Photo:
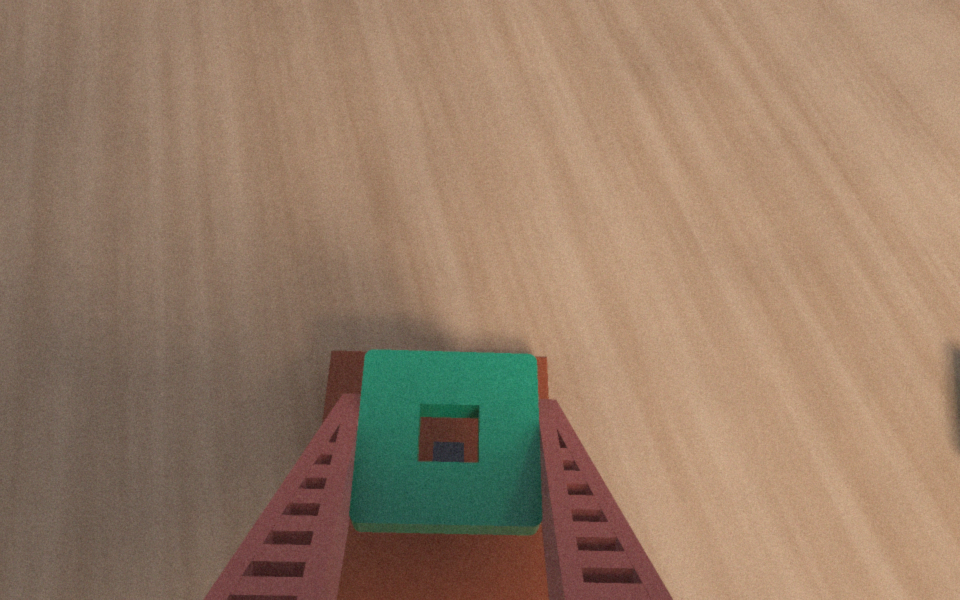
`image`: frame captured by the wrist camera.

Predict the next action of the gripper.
It's lined up and straight, so push it straight on.
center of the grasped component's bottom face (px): [448, 445]
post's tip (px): [448, 456]
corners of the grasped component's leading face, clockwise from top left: [368, 363], [533, 368], [538, 536], [351, 532]
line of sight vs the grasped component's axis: 20 deg
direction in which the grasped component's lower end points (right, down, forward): [-0.05, 0.52, 0.85]
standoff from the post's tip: 2.8 mm
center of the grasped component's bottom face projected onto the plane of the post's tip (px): [448, 450]
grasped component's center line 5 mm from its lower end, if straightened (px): [448, 435]
